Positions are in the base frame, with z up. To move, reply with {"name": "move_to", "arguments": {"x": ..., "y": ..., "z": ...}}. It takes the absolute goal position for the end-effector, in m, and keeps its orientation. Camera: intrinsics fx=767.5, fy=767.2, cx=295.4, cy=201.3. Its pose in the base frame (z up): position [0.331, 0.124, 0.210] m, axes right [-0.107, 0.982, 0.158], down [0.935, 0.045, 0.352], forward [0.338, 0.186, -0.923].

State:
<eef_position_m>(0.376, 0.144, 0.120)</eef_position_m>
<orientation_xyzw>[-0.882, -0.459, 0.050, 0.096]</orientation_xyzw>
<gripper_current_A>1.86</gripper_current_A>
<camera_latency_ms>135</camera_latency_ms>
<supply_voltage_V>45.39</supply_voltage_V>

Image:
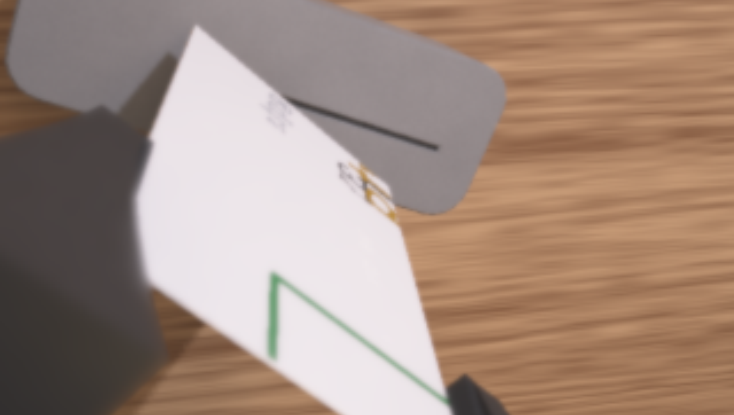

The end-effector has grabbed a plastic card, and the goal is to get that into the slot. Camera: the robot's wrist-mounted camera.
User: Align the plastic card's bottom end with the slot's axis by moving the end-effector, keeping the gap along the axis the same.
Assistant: {"name": "move_to", "arguments": {"x": 0.379, "y": 0.154, "z": 0.120}}
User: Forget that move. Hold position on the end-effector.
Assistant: {"name": "move_to", "arguments": {"x": 0.376, "y": 0.144, "z": 0.120}}
